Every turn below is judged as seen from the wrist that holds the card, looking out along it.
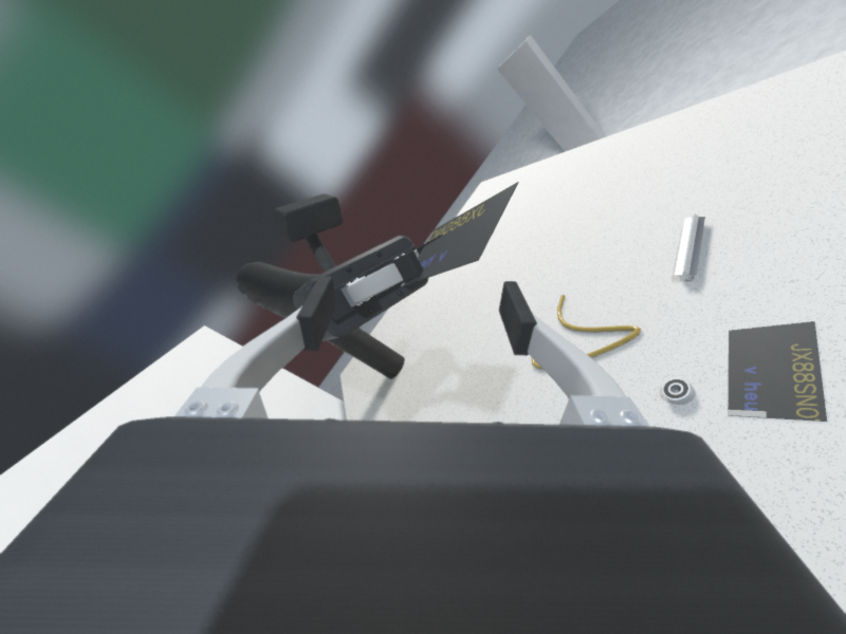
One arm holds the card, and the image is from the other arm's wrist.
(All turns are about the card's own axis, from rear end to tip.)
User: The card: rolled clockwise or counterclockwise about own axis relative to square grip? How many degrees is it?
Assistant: Clockwise, 27 deg
